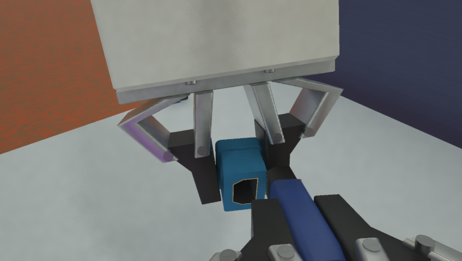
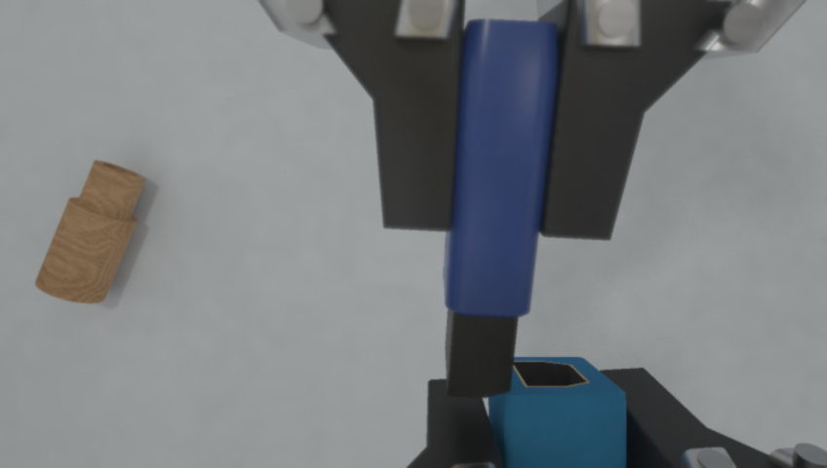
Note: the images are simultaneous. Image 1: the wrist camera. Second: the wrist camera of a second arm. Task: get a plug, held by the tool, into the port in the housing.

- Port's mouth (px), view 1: (244, 192)
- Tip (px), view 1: (276, 181)
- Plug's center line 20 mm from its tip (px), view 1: (288, 207)
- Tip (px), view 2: (475, 372)
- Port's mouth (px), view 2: (548, 373)
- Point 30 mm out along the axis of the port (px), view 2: (547, 215)
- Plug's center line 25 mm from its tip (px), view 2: (487, 235)
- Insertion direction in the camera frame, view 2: [0.01, 1.00, 0.01]
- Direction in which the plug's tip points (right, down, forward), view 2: [-0.05, 0.96, 0.26]
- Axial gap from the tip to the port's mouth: 2.2 mm
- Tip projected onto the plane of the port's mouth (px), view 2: (475, 385)
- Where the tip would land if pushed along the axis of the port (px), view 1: (275, 177)
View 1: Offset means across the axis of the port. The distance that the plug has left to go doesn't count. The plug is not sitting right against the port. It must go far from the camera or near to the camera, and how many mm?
Far from the camera, by 3.2 mm.
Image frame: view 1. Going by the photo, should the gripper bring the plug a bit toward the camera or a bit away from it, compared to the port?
A bit away from the camera, 3.2 mm.
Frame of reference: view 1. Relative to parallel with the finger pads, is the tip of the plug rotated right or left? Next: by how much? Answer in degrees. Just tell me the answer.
0 degrees
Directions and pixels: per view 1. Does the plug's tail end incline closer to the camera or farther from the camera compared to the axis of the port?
Closer
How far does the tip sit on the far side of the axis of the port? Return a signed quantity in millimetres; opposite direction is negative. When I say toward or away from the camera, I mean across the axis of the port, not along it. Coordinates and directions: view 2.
-9.7
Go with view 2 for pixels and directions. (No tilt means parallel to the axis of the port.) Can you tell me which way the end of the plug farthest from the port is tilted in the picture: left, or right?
Right
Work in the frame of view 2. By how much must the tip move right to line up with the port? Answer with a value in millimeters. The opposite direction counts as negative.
13.0
